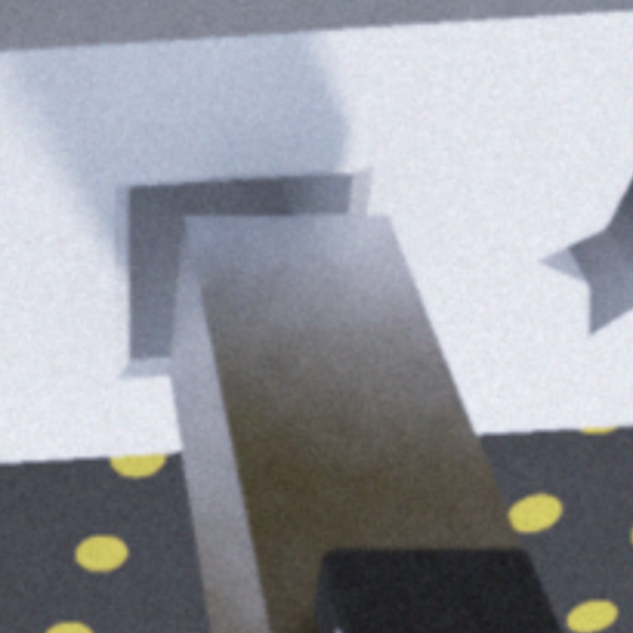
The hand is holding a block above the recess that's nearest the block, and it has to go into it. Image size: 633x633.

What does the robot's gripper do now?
Roll the block 3 degrees anticlockwise, as seen from its back end. Shift the block 3.8 mm to the left and 2.1 mm further from the camera. Then push it straight in.
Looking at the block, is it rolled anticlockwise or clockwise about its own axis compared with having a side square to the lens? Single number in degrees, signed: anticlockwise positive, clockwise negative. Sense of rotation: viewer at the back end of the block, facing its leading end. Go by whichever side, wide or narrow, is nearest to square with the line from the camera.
-19
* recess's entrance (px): (237, 279)
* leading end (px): (272, 296)
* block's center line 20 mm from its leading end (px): (301, 403)
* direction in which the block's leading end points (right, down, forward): [-0.03, -0.68, 0.74]
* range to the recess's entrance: 17.9 cm
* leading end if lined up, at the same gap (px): (246, 317)
